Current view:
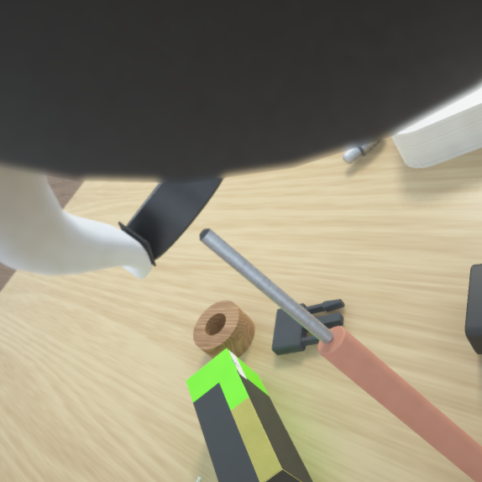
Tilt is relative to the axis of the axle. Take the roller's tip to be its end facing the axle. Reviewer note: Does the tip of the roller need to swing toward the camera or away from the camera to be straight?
The tip needs to swing 2° away from the camera.

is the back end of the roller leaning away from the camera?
yes

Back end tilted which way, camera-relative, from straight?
Away from the camera.

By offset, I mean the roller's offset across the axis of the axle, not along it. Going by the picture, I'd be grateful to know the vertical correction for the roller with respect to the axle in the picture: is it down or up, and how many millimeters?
Down, 2 mm

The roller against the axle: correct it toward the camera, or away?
toward the camera
